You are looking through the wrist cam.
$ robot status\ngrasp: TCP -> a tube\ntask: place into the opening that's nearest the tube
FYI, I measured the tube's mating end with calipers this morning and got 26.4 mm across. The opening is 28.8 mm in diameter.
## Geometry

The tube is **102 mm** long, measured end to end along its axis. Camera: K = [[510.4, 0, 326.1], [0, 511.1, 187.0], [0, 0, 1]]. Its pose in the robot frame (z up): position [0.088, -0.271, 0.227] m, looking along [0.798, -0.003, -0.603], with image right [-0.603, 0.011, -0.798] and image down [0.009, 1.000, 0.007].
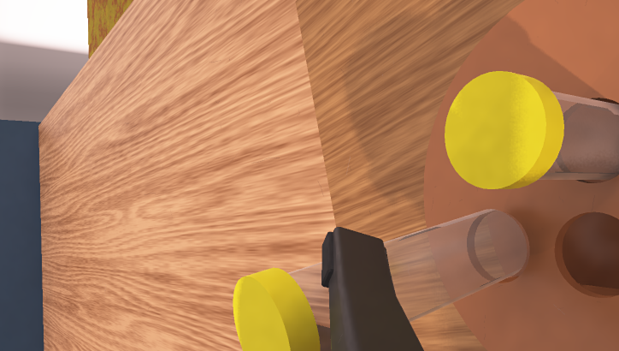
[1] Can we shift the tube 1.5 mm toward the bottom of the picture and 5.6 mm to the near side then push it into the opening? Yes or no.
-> No. That move goes the wrong way. Swing the tube's back end 9.2 deg toward the top of the picture and 4.1 deg to the near side, pivoting on its leading end. Move the tube 1.5 mm toward the bottom of the picture and 5.6 mm to the far side. Then guide it straight in.

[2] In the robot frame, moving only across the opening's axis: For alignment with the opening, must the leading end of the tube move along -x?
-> No

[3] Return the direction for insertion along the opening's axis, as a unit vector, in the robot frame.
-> [0.00, 0.00, -1.00]

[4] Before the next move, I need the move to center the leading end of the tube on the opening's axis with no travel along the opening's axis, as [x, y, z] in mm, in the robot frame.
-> [5.2, 2.5, 0.0]

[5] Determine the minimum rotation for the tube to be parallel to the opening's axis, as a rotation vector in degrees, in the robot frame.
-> [10, -2, 0]
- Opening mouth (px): (496, 246)
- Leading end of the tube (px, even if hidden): (497, 242)
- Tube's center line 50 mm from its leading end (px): (402, 279)
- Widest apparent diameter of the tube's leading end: 64 px
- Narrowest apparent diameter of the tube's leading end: 49 px
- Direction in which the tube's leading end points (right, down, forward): [0.81, -0.18, 0.56]
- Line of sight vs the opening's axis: 35.1 deg
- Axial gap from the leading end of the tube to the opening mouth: 7.0 mm
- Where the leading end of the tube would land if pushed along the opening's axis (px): (508, 241)
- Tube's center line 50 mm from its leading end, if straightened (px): (404, 253)
